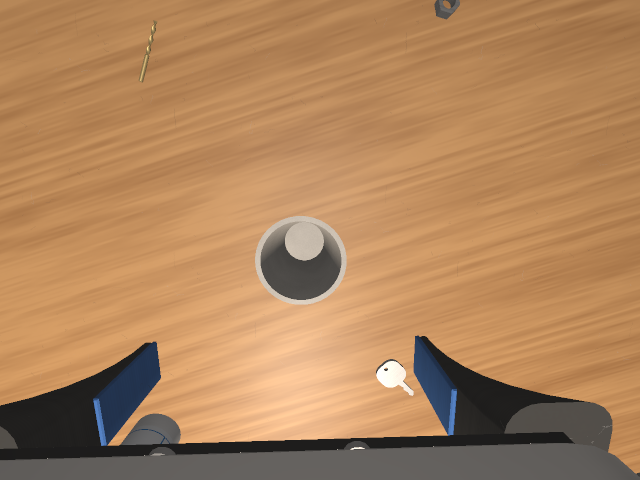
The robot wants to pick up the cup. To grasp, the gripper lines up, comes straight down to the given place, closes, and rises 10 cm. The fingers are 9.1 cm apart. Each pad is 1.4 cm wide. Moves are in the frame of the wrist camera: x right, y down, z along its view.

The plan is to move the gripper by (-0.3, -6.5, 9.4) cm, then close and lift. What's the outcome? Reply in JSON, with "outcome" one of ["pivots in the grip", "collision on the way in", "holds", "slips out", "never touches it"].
{"outcome": "slips out"}

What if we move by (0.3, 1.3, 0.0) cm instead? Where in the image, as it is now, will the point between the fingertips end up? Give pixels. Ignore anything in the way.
(296, 393)

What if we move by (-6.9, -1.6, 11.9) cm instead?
(216, 272)
